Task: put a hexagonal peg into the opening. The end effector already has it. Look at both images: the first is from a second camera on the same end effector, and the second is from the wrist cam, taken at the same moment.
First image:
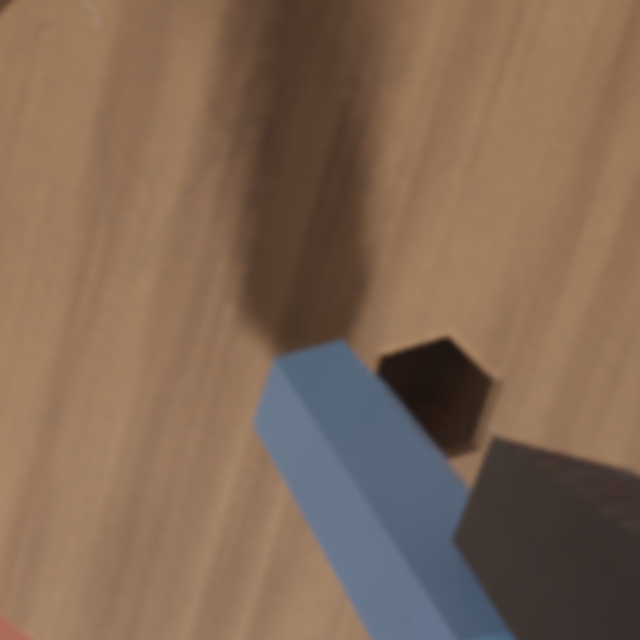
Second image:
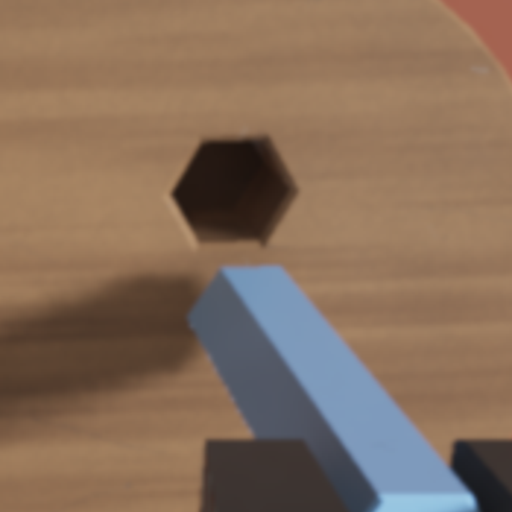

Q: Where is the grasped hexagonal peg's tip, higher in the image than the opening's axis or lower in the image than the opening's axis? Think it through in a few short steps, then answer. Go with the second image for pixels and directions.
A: Tip at [246, 316], opening at [231, 193]
Gap along the axis ≈ 5.3 mm
Pushed straight in, it lands at [235, 298]
Its miss has a component of 105.3 px down in the image
Scale that way ≈ 10.05 px/mm
Offset = 105.3 / 10.05 = 10.5 mm
Answer: lower
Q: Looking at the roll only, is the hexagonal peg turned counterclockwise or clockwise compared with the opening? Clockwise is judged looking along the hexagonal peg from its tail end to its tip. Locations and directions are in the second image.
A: clockwise
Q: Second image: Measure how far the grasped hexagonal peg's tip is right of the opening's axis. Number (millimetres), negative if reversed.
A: 1.1
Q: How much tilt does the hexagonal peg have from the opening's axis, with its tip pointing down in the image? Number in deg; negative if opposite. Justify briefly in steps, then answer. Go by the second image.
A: Tip at [246, 316]
30 mm back along its center line: [325, 433]
If it were straight, that would be at [324, 442]
The difference has a component of 9.0 px up in the image
At about 12.11 px/mm, that's 9.0 / 12.11 = 0.7 mm
Its tail end leans asin(0.7 / 30) = 1° that way, so its tip points down in the image
Answer: 1
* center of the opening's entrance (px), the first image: [428, 401]
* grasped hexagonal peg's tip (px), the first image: [318, 403]
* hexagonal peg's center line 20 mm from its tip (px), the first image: [378, 492]
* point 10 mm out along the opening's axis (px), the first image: [460, 440]
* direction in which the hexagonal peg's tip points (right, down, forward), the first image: [-0.03, -0.37, 0.93]
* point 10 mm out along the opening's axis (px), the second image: [252, 221]
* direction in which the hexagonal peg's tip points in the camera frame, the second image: [-0.01, -0.34, 0.94]
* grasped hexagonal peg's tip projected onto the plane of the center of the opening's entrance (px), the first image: [306, 384]
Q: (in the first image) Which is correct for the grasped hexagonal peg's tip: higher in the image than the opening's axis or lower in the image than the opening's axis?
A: higher
